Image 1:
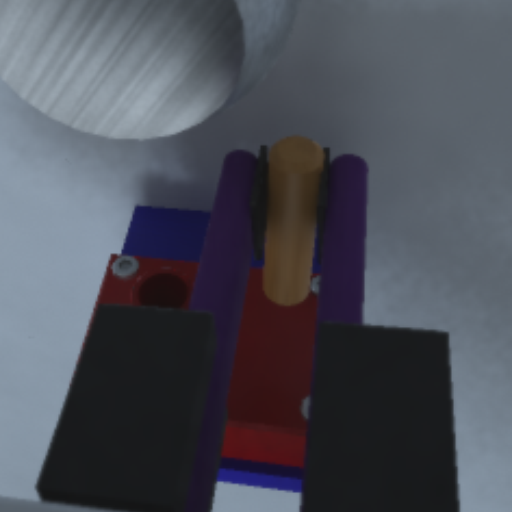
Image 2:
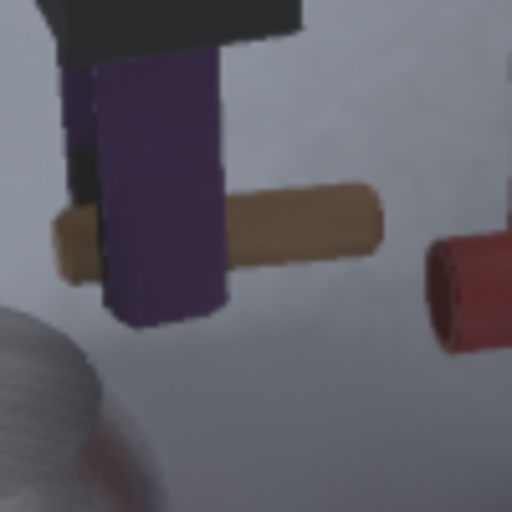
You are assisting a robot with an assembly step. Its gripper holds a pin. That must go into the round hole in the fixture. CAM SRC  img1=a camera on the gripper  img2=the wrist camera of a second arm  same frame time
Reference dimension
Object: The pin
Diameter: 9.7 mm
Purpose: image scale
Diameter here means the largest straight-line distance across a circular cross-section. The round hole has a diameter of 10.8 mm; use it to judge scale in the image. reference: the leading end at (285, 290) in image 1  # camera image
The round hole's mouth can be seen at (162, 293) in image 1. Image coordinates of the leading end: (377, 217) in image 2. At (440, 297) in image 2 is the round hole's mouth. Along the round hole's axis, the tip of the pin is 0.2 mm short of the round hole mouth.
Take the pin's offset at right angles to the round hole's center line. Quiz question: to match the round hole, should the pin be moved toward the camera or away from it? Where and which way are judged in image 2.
Toward it
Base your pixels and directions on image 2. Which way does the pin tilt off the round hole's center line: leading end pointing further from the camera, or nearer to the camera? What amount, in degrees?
1° nearer
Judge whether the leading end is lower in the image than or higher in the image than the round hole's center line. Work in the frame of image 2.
higher
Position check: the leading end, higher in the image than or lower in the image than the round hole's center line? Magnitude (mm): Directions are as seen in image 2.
11 mm higher
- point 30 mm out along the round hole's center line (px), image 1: (149, 195)
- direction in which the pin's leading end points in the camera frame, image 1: [0.03, 0.72, 0.69]
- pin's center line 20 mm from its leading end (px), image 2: (222, 232)
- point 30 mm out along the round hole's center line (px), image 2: (193, 327)
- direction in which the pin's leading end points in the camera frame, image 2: [0.96, -0.12, 0.25]
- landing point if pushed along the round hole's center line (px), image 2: (379, 217)
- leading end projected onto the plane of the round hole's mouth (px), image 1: (285, 291)
